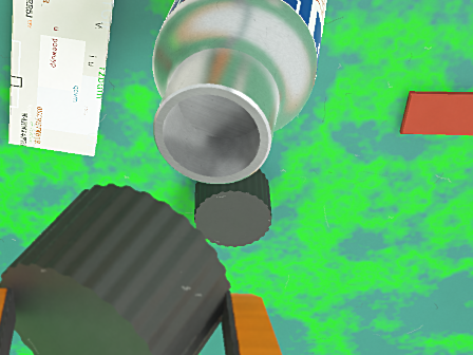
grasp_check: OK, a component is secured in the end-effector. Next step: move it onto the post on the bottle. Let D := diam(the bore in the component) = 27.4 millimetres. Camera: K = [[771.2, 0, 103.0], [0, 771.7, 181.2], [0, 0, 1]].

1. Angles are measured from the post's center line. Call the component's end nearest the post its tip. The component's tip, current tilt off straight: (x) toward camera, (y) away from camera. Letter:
x
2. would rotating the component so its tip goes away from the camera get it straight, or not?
yes
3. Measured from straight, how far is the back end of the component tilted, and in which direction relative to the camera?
10°, away from the camera
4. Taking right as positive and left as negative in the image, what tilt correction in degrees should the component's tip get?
-17°
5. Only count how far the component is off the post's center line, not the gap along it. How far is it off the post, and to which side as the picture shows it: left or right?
4.2 mm to the left
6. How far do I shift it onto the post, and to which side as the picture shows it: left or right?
4.2 mm to the right
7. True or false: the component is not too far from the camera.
True
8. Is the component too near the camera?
Yes
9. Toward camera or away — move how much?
6.2 mm away from the camera.
